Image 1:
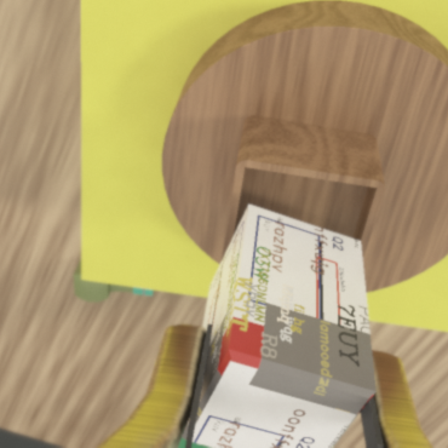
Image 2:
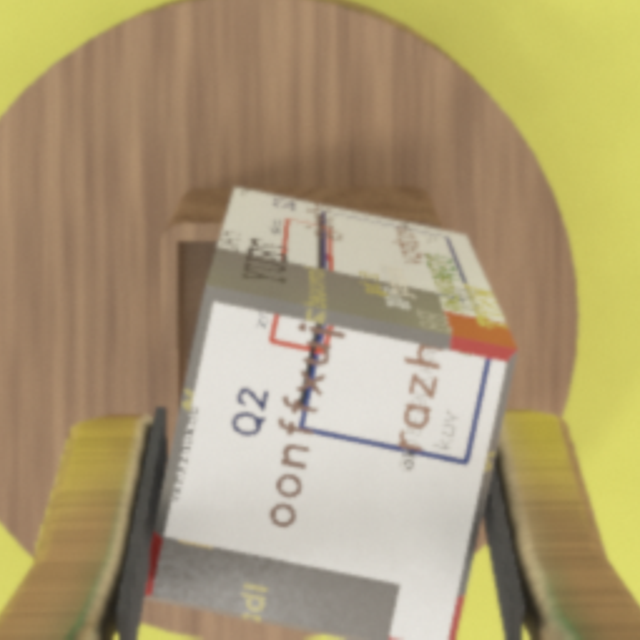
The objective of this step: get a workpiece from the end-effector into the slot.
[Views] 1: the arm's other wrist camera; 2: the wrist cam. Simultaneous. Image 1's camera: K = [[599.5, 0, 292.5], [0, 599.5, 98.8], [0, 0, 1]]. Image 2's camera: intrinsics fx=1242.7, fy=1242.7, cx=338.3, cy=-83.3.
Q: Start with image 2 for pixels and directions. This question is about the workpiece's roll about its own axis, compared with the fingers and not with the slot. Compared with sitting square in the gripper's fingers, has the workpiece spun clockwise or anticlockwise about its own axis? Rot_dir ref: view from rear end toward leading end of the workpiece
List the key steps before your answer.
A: Across its leading end, its midline runs from (219, 302) to (432, 345)
Square in the fingers, that would run from (217, 325) to (434, 322)
So it's rolled about 12° clockwise
Answer: clockwise
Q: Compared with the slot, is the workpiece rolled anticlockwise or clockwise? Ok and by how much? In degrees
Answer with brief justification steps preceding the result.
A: Across its leading end, its midline runs from (219, 302) to (432, 345)
Matched to the slot, that would run from (217, 325) to (434, 322)
So it's rolled about 12° clockwise
Answer: 12° clockwise
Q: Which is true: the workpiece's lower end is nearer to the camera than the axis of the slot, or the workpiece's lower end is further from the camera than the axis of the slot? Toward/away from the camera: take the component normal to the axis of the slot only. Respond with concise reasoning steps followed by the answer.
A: Image 2: leading end at (326, 323), slot at (304, 366)
Image 1: leading end at (283, 260), slot at (299, 228)
Let g be the gap along the axis, d the offset away from image 2's camera, and s the offset to the right in image 2
s ≈ 2.4 mm
In image 2 it looks -4.4 mm out along the axis: 0.34 g + 0.94 d - 0.02 s = -4.4
In image 1 it looks 7.3 mm out along the axis: 0.66 g - 0.74 d - 0.13 s = 7.3
Solving: g = 4.5 mm, d = -6.3 mm
Answer: nearer
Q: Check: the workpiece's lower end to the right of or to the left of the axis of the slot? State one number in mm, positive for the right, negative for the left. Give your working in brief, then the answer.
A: Leading end at (326, 323), slot at (304, 366)
Gap along the axis ≈ 4.5 mm
Pushed straight in, it lands at (325, 311)
Its miss has a component of 20.8 px to the right
Scale that way ≈ 8.73 px/mm
Offset = 20.8 / 8.73 = 2.4 mm
Answer: 2.4
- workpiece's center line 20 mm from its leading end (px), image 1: (279, 334)
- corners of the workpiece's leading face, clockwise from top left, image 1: (251, 205), (354, 239), (311, 309), (216, 280)
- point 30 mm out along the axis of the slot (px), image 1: (296, 338)
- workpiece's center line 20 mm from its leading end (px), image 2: (327, 393)
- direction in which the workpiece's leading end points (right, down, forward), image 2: [-0.02, 0.00, 1.00]
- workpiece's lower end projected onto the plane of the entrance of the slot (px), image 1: (284, 246)
